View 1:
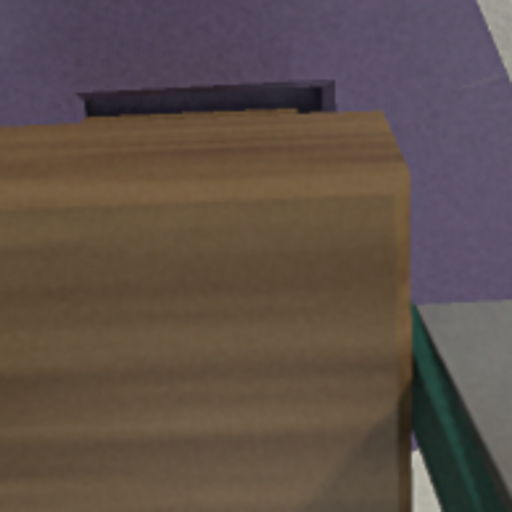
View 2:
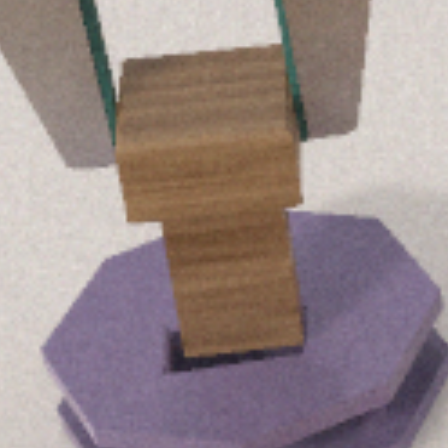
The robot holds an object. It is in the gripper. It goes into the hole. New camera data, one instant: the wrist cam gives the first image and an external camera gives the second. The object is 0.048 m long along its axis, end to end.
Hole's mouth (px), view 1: [208, 157]
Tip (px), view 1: [191, 161]
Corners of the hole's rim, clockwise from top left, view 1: [83, 101], [326, 88], [329, 211], [91, 225]
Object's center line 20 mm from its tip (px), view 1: [189, 238]
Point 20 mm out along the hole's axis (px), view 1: [220, 231]
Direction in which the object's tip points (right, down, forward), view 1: [0.02, -0.25, 0.97]
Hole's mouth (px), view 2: [236, 339]
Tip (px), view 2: [244, 334]
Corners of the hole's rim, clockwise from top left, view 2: [169, 328], [302, 308], [303, 350], [168, 371]
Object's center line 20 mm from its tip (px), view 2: [228, 235]
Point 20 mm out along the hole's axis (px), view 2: [213, 242]
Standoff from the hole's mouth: 0.6 mm
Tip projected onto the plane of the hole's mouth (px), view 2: [245, 337]
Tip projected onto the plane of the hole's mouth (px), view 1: [191, 159]
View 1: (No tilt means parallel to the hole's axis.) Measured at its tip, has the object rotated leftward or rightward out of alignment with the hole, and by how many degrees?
Rightward, 3°
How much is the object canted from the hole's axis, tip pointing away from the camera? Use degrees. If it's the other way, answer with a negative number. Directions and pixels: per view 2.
0
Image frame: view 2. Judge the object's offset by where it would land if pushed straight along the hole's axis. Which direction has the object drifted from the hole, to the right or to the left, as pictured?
It has drifted to the right.
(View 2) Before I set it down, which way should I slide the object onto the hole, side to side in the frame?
Left
